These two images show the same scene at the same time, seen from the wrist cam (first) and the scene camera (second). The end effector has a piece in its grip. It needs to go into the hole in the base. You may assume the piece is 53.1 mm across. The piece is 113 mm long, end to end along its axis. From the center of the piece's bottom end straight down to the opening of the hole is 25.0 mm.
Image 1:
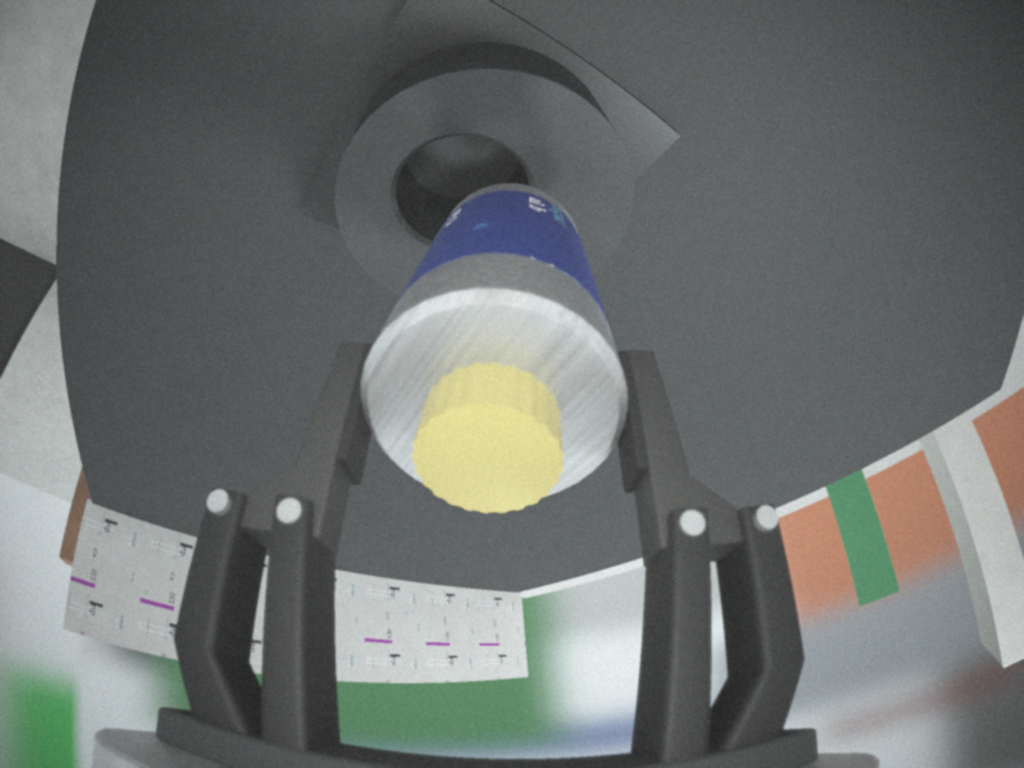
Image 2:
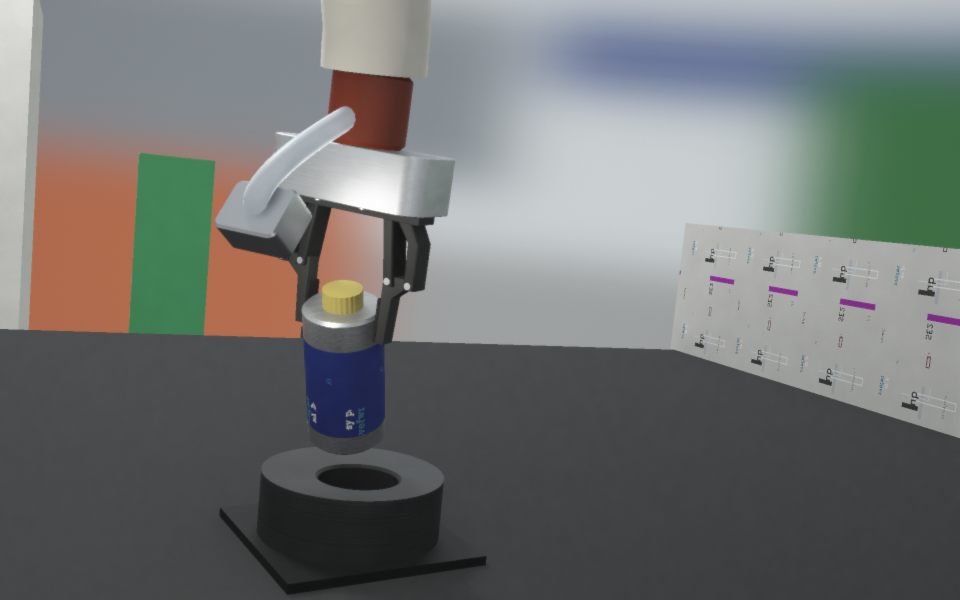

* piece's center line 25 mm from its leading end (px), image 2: (346, 403)
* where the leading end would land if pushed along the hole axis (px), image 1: (505, 213)
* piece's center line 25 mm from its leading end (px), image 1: (507, 274)
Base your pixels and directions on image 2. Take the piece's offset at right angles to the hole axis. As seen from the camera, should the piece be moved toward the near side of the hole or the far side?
near
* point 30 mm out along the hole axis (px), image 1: (462, 242)
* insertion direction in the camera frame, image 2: [-0.10, 0.99, 0.10]
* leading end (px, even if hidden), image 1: (510, 250)
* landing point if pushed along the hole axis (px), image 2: (344, 468)
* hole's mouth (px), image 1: (462, 197)
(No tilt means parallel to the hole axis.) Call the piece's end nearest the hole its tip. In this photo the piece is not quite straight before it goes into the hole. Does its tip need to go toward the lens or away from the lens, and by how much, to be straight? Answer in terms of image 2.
Toward the lens, 21°
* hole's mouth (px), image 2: (358, 476)
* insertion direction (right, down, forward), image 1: [-0.07, -0.82, 0.57]
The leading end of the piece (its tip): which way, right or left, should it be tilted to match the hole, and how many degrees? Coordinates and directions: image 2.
Left, 5°
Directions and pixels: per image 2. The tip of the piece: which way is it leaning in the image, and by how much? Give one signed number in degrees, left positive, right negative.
-5°
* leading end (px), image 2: (347, 433)
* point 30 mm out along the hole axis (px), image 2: (362, 433)
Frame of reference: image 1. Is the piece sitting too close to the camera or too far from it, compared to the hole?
Too far
